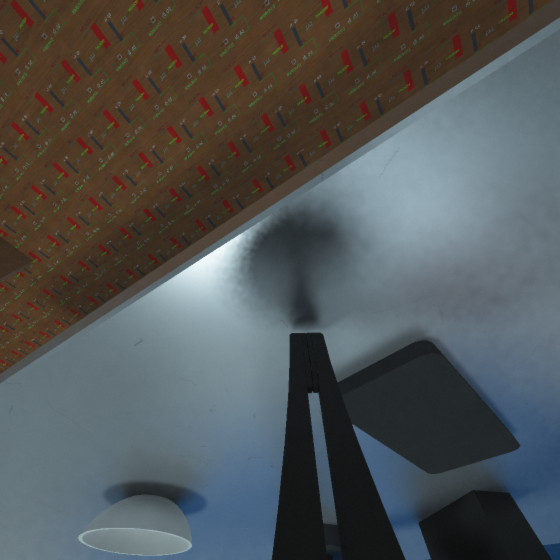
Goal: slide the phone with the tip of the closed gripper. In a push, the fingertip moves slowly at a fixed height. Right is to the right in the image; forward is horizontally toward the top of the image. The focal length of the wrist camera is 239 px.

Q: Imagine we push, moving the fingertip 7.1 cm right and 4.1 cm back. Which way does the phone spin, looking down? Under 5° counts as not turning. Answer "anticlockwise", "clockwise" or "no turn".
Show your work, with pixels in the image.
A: The push goes from (305, 335) to (429, 388).
In the image, it goes mostly right.
The center of mass is at (429, 421).
The push's line passes above the center of mass.
Pushing right, above the center of mass, turns it clockwise.
Answer: clockwise

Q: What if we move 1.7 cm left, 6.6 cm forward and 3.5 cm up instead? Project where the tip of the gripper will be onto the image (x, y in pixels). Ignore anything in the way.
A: (255, 217)

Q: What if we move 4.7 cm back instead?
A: (300, 395)

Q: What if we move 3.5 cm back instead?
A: (302, 382)

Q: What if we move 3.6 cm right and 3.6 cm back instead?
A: (368, 383)

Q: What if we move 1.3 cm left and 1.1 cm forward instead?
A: (276, 316)
